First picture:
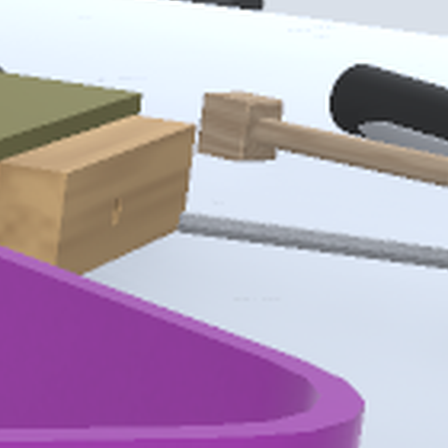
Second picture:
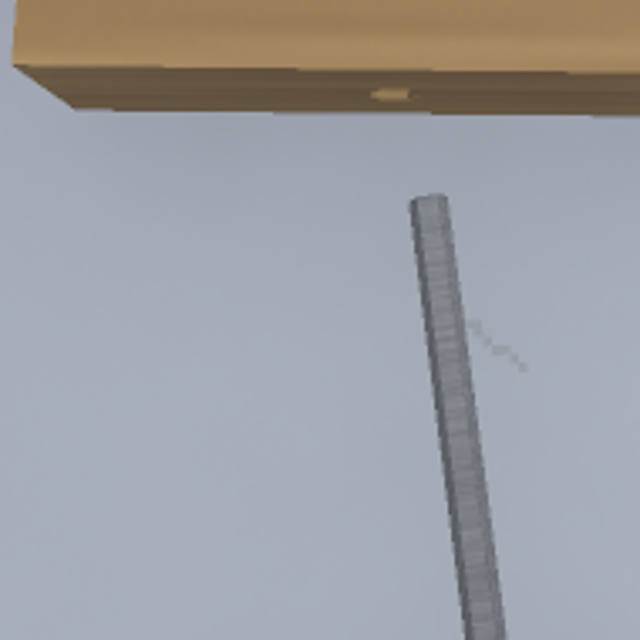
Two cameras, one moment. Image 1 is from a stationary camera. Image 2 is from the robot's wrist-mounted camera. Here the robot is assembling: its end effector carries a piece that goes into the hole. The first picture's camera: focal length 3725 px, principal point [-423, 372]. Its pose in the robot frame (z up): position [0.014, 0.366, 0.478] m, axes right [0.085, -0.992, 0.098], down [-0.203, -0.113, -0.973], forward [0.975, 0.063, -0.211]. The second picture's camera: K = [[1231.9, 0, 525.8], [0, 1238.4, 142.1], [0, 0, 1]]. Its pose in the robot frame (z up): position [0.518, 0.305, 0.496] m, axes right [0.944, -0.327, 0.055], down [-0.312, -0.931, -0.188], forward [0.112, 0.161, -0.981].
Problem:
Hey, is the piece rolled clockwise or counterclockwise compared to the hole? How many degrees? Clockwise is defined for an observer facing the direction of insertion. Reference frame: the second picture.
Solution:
Hard to tell from this view: somewhere between 25° clockwise and 8° counterclockwise. I'd look again from closer, or from another side.
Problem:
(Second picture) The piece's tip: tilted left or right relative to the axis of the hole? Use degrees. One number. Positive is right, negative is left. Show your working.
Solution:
Tip at [427, 197]
30 mm back along its center line: [479, 591]
If it were straight, that would be at [422, 596]
The difference has a component of 57.3 px right
At about 13.35 px/mm, that's 57.3 / 13.35 = 4.3 mm
Its rear end leans asin(4.3 / 30) = 8° that way, so its tip points left
Final answer: -8
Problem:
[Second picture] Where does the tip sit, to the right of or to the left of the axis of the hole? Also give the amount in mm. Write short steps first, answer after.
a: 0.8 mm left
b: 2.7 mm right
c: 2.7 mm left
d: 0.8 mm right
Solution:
Tip at [427, 197], hole at [395, 95]
Gap along the axis ≈ 8.2 mm
Pushed straight in, it lands at [429, 96]
Its miss has a component of 33.8 px right
Scale that way ≈ 12.46 px/mm
Offset = 33.8 / 12.46 = 2.7 mm
Final answer: b
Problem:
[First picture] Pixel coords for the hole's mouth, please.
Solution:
[116, 211]
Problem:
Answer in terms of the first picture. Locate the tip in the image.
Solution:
[179, 221]
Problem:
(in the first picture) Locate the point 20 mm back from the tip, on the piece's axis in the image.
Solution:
[327, 241]
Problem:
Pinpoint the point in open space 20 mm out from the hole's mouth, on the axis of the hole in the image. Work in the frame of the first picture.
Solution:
[259, 235]
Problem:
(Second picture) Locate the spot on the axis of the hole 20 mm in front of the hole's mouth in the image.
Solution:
[390, 348]
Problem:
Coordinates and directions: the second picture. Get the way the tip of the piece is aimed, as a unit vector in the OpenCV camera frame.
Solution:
[-0.14, -0.97, 0.18]
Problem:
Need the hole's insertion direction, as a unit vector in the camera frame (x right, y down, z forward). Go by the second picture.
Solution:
[0.00, -0.98, 0.19]
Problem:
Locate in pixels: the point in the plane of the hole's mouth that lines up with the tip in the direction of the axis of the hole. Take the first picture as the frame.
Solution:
[121, 212]
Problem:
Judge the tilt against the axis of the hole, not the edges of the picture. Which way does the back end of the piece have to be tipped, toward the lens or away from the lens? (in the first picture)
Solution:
Toward the lens
